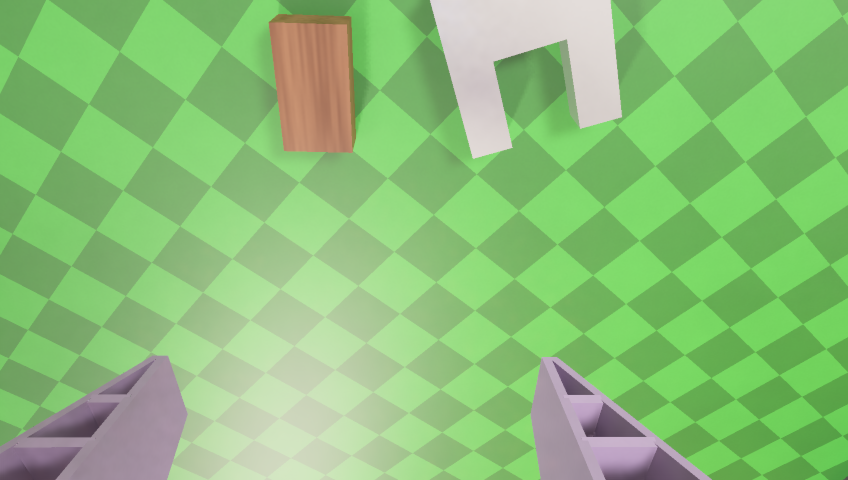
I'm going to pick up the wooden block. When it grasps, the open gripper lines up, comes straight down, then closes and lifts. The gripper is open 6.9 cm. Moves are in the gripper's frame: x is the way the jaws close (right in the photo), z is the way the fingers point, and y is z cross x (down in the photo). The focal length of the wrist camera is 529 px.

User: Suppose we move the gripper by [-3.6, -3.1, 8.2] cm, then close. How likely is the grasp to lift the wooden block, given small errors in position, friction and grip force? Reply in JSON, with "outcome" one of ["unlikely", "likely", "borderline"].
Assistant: {"outcome": "likely"}
